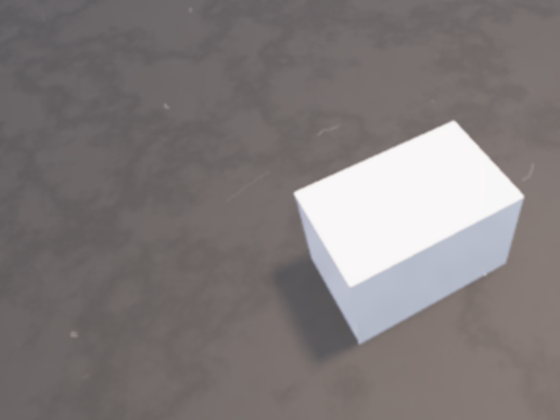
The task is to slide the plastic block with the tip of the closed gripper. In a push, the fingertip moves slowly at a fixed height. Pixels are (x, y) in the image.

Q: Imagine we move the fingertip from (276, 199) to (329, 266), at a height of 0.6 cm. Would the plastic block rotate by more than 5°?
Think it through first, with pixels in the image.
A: In the image, it goes mostly down.
The center of mass is at (407, 230). Projected to the push's height, it's at (407, 252).
The push's line passes left of the center of mass.
Pushing down, left of the center of mass, turns it counterclockwise.
Answer: Yes
